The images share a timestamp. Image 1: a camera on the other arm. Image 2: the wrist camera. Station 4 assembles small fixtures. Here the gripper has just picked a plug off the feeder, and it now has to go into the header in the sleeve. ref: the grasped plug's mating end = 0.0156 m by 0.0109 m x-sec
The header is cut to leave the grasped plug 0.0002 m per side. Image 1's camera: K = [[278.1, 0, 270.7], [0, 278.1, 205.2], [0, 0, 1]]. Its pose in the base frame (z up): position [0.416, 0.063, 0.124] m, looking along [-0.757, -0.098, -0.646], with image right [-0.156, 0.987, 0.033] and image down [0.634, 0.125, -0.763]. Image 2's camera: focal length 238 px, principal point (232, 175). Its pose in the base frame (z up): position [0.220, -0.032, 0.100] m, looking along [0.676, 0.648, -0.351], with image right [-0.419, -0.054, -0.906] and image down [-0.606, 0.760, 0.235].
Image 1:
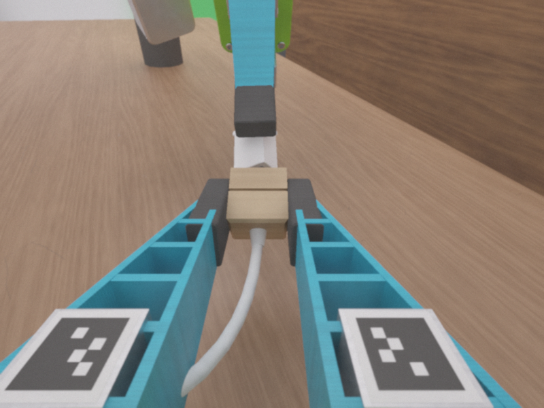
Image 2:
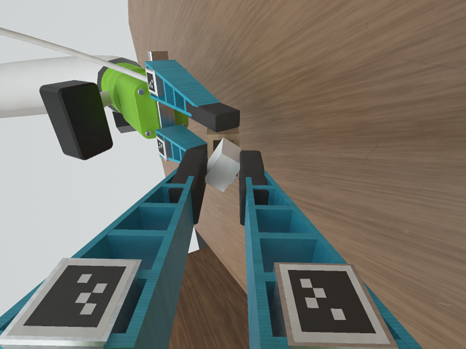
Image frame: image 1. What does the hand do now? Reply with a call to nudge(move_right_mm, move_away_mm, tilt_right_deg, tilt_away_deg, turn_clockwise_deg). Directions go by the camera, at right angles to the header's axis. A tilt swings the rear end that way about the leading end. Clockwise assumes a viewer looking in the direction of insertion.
nudge(1.6, -0.4, 3, 5, -32)
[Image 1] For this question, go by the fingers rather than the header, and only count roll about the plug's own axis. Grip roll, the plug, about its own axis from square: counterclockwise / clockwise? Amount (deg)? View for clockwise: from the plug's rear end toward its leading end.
Clockwise, 32°
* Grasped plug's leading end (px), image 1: (255, 172)
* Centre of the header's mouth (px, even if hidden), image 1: (259, 180)
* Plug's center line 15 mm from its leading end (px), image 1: (255, 144)
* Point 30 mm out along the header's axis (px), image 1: (260, 128)
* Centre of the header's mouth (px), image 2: (223, 153)
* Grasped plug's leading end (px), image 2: (224, 153)
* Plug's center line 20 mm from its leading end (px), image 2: (222, 171)
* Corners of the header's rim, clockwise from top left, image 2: (213, 140), (233, 139), (233, 165), (213, 165)
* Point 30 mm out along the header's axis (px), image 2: (227, 182)
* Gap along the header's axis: 4 mm
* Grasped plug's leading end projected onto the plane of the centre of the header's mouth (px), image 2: (224, 150)
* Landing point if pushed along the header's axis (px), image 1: (255, 180)
